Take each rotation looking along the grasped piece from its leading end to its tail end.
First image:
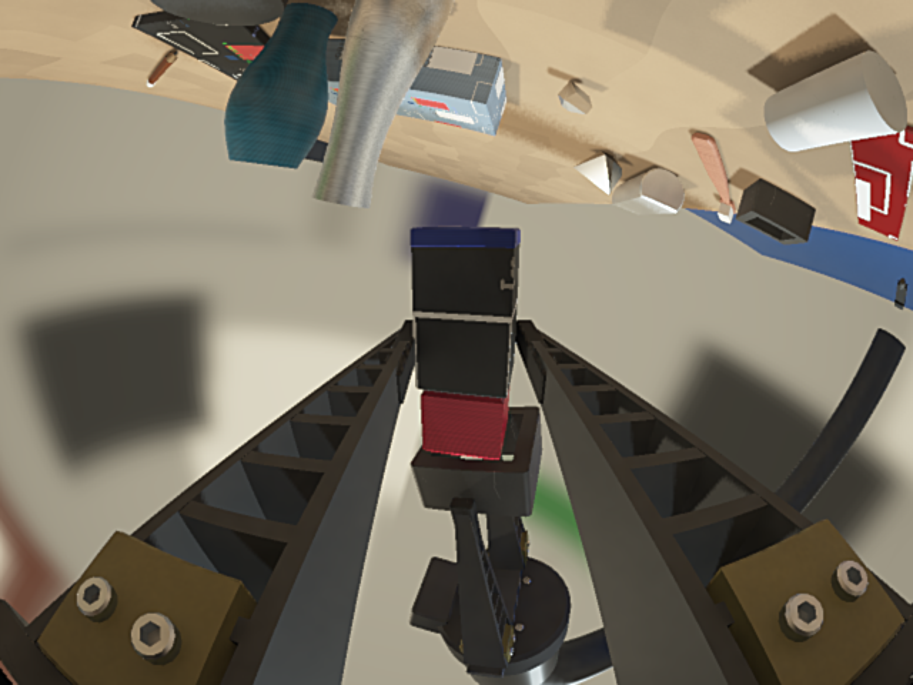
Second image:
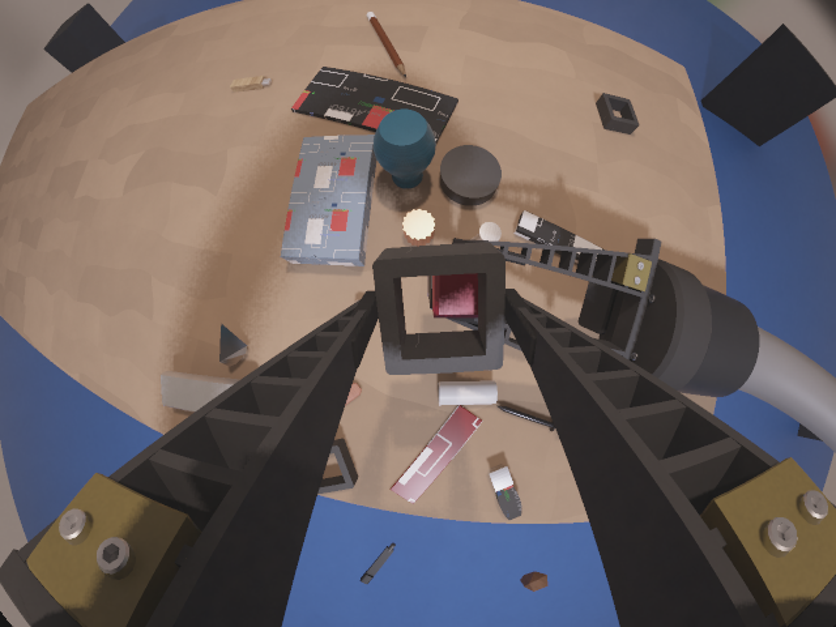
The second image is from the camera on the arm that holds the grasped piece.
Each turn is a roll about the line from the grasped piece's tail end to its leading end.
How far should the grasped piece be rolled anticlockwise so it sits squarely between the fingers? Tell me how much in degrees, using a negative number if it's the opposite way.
2
